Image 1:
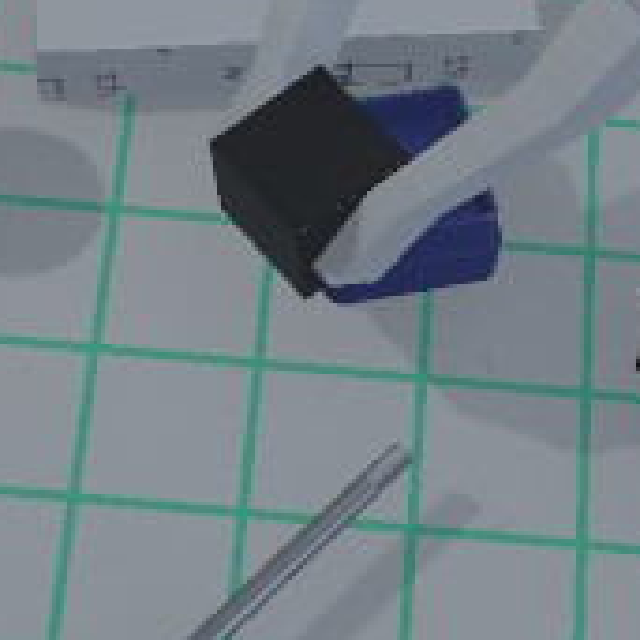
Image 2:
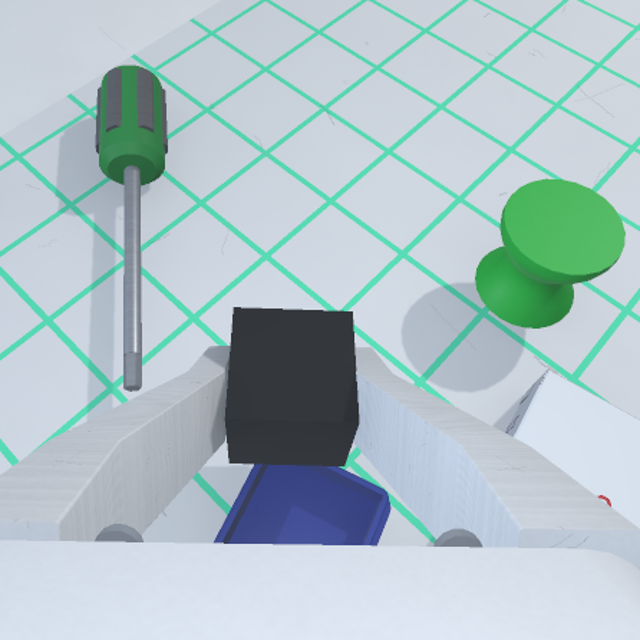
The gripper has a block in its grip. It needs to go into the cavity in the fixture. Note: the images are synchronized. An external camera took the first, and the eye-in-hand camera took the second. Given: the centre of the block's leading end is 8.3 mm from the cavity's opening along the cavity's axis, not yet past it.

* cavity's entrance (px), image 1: [400, 161]
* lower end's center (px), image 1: [317, 215]
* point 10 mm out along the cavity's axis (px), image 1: [404, 133]
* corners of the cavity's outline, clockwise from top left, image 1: [312, 112], [454, 89], [490, 210], [345, 235]
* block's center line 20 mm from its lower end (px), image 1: [310, 162]
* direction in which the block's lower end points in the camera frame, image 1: [0.06, 0.50, 0.86]
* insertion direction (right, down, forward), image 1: [-0.04, 0.53, 0.85]
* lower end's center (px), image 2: [287, 411]
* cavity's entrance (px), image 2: [301, 524]
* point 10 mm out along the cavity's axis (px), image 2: [302, 517]
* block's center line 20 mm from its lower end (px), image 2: [291, 372]
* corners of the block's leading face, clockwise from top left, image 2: [236, 361], [340, 365], [344, 466], [229, 463]
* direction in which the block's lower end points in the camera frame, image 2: [-0.05, 0.58, 0.81]
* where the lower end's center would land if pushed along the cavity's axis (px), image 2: [287, 422]
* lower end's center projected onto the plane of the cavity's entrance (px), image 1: [315, 237]
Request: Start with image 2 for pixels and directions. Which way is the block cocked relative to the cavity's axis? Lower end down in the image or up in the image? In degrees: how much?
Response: down, 6°
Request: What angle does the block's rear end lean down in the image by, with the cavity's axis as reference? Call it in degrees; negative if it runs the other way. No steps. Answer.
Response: -6
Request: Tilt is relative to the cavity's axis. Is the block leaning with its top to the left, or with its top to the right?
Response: Top to the right
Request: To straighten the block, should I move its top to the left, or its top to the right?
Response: Top to the left
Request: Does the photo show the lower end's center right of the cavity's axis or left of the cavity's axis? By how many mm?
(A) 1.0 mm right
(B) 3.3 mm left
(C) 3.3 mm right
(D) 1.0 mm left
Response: B
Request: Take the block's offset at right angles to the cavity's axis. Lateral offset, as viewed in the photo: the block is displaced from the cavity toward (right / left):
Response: Left
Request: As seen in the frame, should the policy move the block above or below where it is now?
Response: Below
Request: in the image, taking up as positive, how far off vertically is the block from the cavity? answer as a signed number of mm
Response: +24.9 mm
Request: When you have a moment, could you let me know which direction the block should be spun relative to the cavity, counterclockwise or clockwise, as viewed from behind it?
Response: Clockwise
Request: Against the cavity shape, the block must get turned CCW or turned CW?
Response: CW
